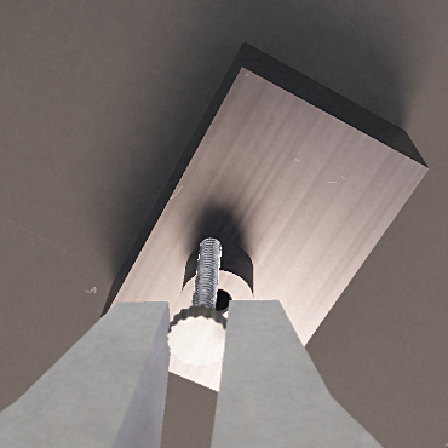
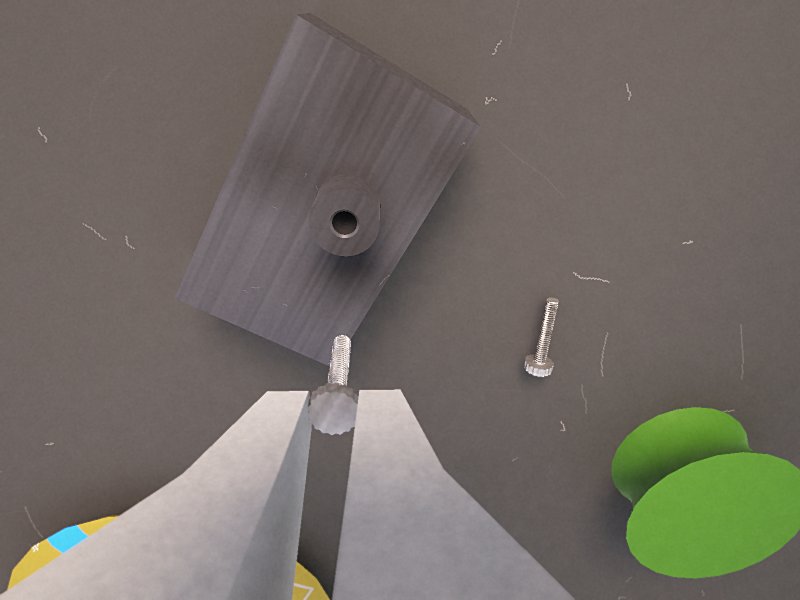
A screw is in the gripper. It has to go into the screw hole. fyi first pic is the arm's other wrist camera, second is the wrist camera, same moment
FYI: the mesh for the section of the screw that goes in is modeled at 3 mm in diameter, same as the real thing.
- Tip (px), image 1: (211, 246)
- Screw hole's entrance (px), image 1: (217, 301)
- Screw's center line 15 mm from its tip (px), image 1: (202, 314)
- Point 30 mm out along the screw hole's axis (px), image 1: (205, 437)
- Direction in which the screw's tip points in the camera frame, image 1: [-0.02, -0.47, 0.88]
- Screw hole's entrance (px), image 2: (344, 224)
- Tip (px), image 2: (342, 342)
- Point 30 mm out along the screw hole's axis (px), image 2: (328, 308)
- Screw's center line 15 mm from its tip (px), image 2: (336, 392)
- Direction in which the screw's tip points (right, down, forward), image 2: [-0.04, -0.42, 0.91]
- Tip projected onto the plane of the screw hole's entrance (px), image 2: (346, 309)
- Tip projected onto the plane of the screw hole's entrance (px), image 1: (215, 210)
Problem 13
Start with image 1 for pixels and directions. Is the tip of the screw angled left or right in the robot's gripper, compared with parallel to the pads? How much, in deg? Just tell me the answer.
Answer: Right, 0.4 degrees
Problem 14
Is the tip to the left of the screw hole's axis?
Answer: Yes
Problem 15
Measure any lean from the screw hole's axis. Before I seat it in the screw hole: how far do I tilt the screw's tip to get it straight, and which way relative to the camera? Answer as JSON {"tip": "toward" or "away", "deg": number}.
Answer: {"tip": "away", "deg": 3.7}
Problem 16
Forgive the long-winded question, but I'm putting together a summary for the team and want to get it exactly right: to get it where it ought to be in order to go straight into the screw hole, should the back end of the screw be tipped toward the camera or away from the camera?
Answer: Toward
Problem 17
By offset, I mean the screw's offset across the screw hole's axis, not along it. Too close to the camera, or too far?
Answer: Too close.
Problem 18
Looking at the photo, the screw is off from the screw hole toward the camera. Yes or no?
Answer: Yes
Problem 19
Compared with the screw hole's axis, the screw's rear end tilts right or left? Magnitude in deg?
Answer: Left, 0.3 degrees
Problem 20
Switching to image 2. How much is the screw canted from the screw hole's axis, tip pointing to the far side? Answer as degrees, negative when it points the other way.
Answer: 3.7
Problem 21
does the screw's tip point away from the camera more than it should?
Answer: yes
